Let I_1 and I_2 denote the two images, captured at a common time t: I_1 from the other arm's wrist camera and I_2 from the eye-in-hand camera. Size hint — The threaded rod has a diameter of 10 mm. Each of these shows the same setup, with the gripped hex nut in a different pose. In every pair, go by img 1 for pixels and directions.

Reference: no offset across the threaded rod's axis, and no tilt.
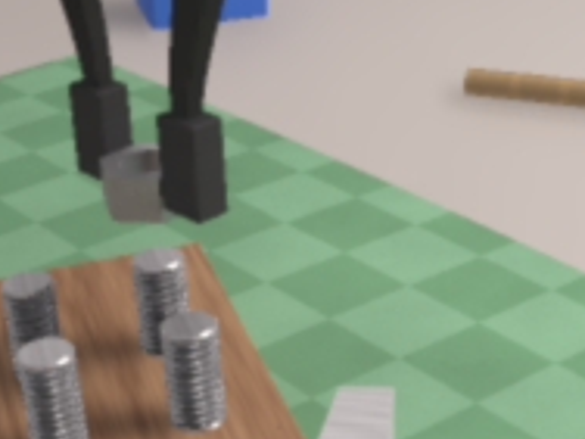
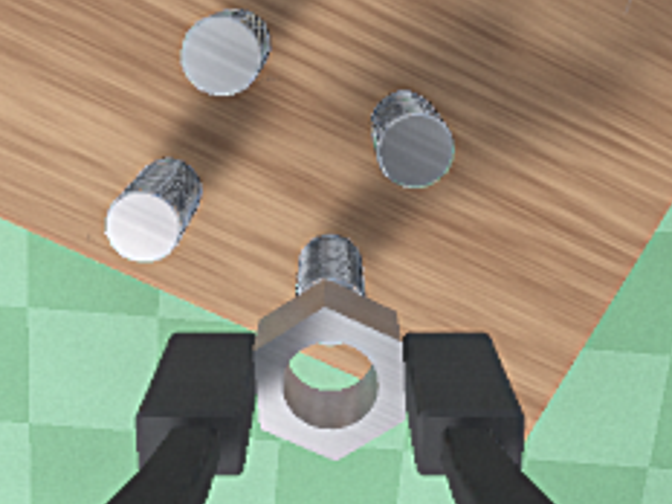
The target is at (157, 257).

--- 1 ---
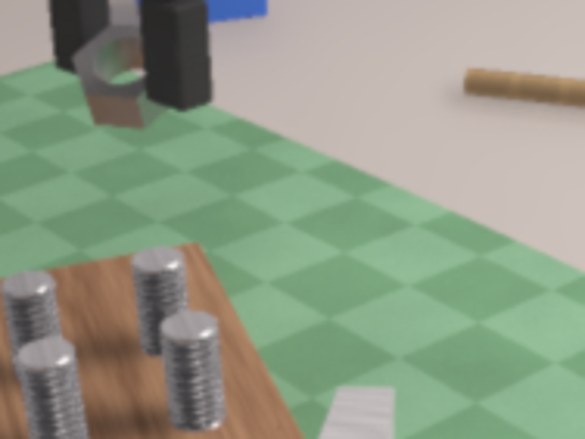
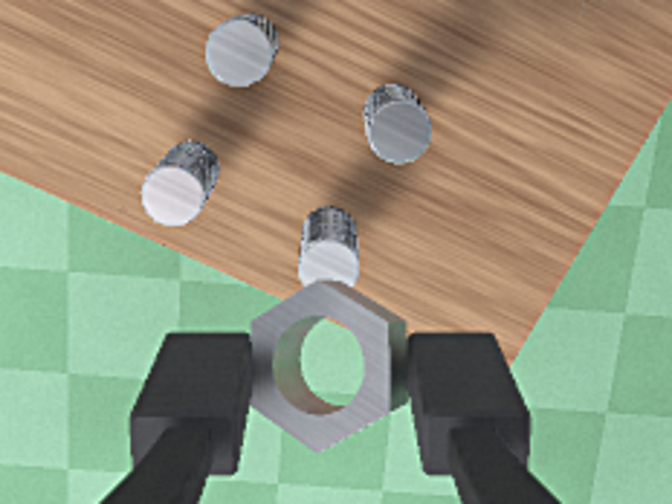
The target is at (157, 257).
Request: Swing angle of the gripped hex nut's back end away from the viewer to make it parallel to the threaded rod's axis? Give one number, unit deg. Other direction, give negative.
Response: 29

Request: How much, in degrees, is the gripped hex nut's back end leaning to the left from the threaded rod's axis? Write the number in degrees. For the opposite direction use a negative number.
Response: 7

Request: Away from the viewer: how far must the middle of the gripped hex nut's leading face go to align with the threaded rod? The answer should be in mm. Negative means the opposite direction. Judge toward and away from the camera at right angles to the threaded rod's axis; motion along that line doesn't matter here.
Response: -0.8

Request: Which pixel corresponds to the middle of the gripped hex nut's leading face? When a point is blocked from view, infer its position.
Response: (132, 92)

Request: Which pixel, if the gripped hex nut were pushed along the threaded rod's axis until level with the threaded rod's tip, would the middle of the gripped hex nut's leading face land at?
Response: (148, 256)

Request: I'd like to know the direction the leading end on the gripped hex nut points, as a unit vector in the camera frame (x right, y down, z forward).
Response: [0.02, 0.40, 0.91]

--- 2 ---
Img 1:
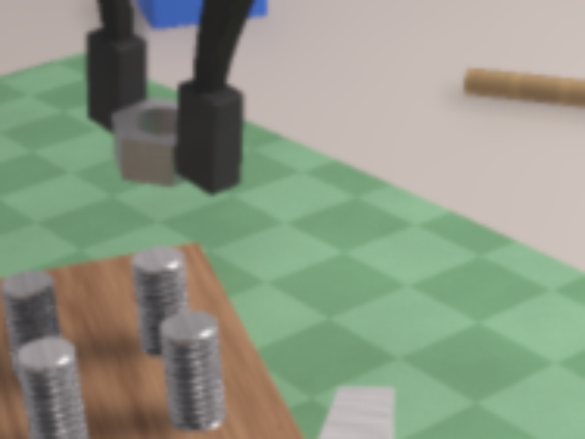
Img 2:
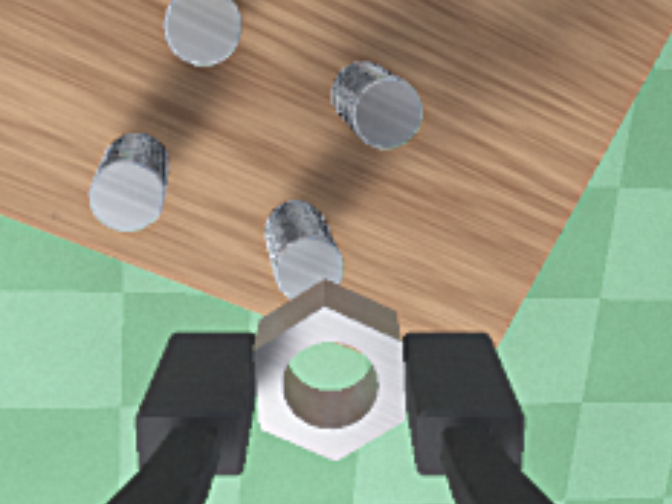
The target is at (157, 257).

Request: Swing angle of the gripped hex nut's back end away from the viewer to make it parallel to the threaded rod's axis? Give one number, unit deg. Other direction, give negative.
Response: 8

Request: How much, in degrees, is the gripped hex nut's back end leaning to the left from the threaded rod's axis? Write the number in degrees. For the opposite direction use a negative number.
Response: -5

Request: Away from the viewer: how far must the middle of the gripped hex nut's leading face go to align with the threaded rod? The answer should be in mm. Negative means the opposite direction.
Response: -1.8

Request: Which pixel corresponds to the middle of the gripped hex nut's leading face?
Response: (162, 163)

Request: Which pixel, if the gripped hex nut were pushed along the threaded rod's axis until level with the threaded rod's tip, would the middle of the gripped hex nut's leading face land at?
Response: (170, 251)

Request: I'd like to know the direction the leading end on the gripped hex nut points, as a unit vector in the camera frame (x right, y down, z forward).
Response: [-0.11, 0.73, 0.68]

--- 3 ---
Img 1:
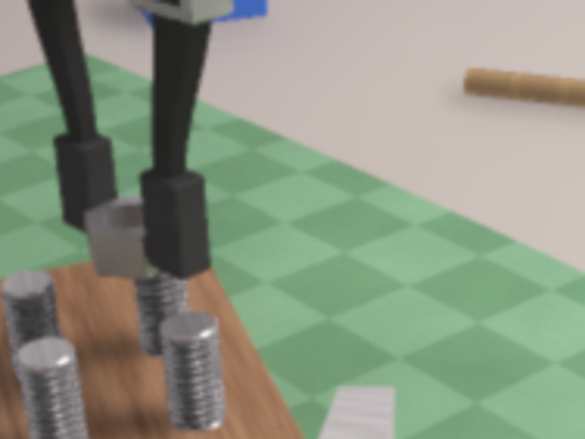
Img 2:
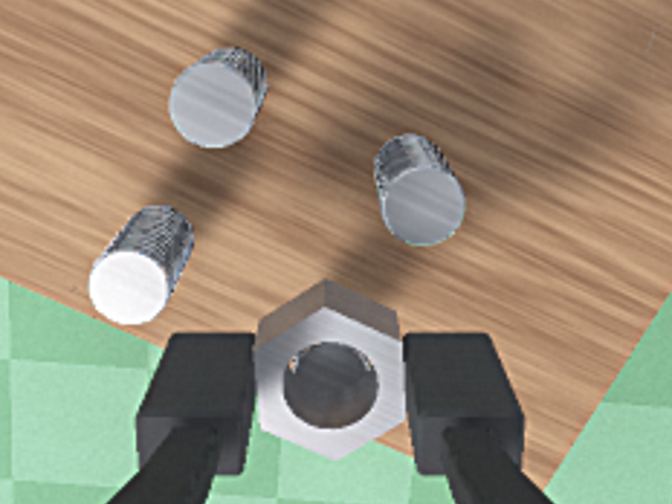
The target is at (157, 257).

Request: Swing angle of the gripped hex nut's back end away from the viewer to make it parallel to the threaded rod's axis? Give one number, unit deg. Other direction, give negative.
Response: 0

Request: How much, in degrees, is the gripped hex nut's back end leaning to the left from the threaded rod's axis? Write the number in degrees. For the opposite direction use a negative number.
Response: 0

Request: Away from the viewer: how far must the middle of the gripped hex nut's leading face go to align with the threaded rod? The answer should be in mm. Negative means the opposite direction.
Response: 2.6

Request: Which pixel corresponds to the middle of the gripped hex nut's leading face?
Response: (136, 258)

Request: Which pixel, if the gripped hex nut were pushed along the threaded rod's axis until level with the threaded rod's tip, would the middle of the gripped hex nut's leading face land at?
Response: (137, 266)

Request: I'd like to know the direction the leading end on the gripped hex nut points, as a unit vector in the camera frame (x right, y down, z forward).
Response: [0.00, 0.80, 0.59]

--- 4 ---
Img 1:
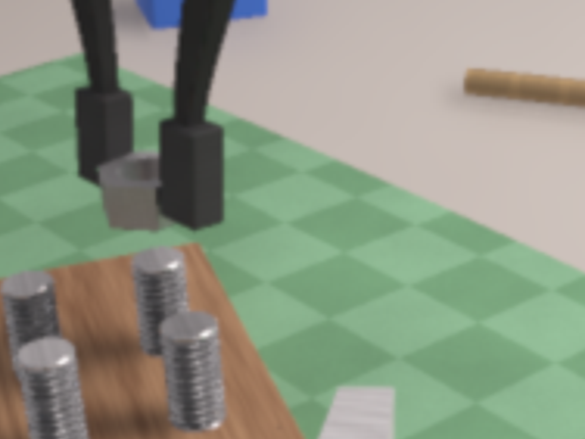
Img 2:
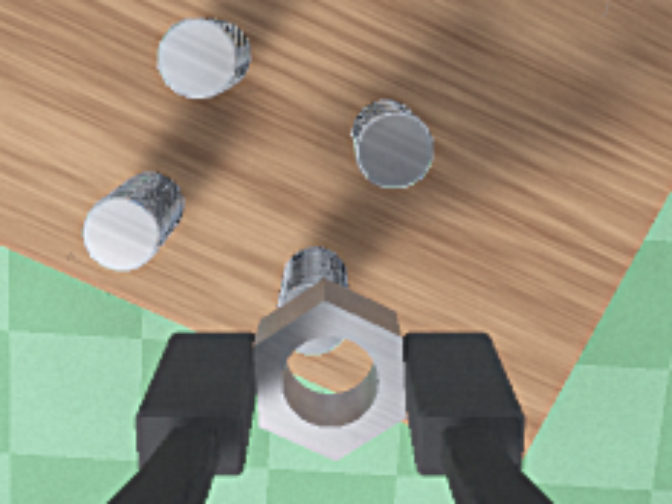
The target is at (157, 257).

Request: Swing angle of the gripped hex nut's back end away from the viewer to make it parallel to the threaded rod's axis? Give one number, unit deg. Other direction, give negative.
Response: 0

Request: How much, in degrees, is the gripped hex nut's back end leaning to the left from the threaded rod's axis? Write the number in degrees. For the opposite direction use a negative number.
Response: 0

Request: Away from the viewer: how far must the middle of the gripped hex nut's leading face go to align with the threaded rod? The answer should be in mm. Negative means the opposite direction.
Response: -2.4

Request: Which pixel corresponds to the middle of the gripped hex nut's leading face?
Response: (150, 212)

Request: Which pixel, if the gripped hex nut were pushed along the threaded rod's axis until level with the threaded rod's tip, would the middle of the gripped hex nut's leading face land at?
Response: (154, 252)

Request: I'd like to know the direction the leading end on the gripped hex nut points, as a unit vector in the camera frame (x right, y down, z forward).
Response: [0.00, 0.80, 0.59]

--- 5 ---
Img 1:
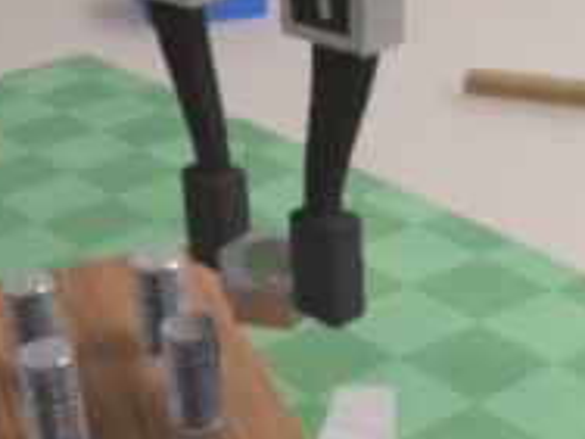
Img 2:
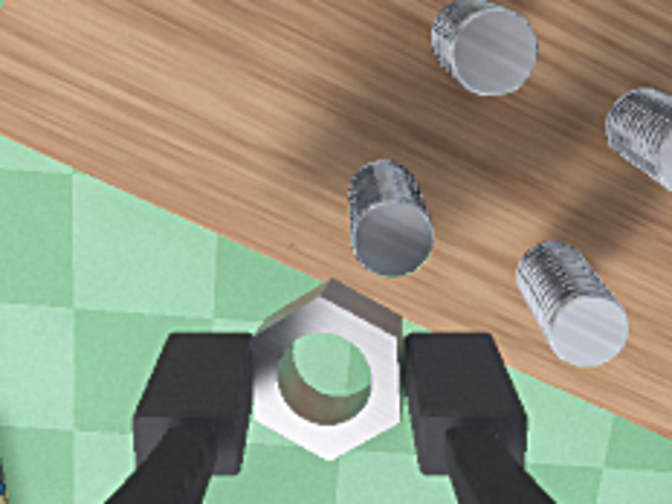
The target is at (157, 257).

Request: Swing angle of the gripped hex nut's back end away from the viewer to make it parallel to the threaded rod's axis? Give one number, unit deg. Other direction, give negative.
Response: 13

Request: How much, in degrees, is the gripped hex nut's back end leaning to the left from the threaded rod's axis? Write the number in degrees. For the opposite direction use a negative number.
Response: 1

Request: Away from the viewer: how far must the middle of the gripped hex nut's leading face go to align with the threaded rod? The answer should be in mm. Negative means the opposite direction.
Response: 23.3

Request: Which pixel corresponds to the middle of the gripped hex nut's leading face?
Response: (274, 297)

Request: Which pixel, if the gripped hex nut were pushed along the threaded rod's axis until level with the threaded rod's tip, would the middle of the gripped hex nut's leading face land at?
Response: (275, 308)

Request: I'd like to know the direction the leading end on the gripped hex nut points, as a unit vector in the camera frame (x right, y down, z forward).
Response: [-0.02, 0.65, 0.76]
